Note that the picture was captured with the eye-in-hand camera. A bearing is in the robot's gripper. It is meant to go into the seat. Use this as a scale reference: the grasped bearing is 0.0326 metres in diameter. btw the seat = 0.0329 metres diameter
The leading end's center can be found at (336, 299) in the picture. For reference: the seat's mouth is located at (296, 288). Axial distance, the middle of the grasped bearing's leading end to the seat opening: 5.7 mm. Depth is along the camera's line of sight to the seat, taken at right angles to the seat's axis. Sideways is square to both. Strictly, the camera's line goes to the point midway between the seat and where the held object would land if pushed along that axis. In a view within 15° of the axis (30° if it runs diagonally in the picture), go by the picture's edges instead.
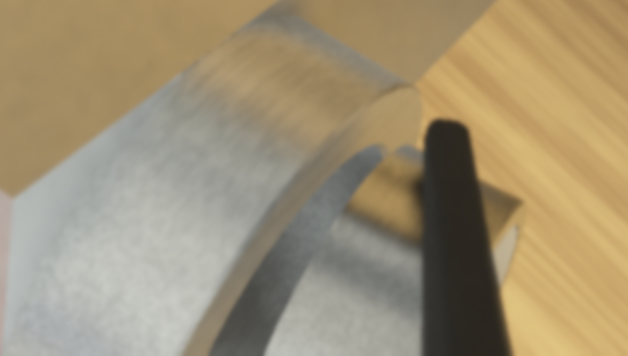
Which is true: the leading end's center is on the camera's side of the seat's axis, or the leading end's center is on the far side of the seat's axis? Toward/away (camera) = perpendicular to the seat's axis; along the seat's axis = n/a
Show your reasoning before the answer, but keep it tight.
Leading end at (336, 299), seat at (296, 288)
Gap along the axis ≈ 5.7 mm
Pushed straight in, it lands at (289, 268)
Its miss has a component of 17.0 px towards the camera
Scale that way ≈ 2.39 px/mm
Offset = 17.0 / 2.39 = 7.1 mm
Answer: camera's side

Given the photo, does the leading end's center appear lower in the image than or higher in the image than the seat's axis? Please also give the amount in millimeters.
1.2 mm higher

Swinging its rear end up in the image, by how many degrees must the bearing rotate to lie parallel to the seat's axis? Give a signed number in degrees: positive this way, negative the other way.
-5

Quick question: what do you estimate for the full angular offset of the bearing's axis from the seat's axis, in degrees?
5
